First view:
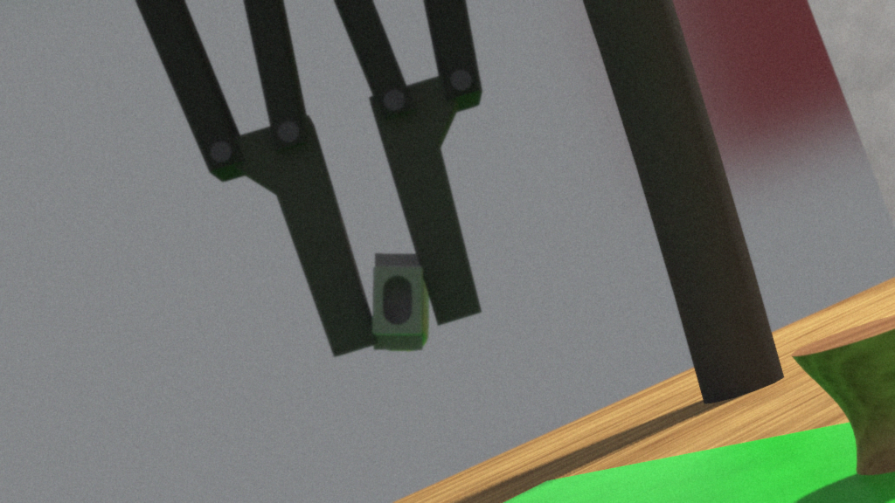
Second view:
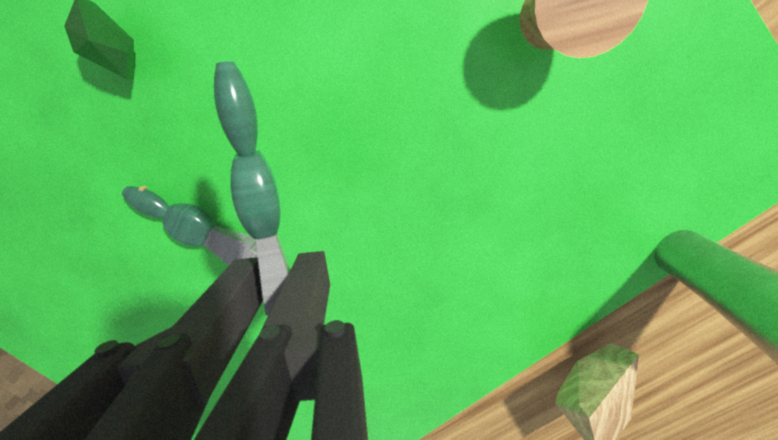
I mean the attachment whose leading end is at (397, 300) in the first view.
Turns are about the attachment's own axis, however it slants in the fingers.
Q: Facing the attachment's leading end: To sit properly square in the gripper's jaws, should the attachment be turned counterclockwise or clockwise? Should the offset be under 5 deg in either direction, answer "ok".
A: counterclockwise

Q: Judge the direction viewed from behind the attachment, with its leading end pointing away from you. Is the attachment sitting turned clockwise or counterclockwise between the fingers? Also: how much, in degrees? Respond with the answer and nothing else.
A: 17.6 deg counterclockwise

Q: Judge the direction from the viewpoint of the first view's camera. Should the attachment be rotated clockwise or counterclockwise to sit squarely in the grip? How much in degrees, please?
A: 17.6 deg counterclockwise

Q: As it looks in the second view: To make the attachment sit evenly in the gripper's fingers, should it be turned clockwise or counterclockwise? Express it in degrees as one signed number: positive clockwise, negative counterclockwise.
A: 17.6
